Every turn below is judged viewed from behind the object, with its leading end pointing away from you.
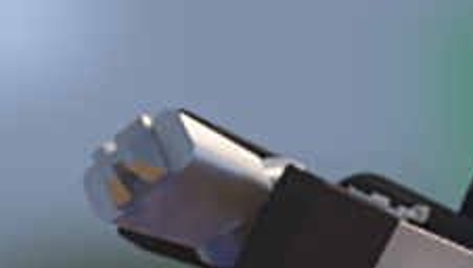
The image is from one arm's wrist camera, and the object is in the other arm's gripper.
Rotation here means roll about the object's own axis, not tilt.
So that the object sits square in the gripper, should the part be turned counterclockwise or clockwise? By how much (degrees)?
clockwise, 32 degrees
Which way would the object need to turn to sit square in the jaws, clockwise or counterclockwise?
clockwise
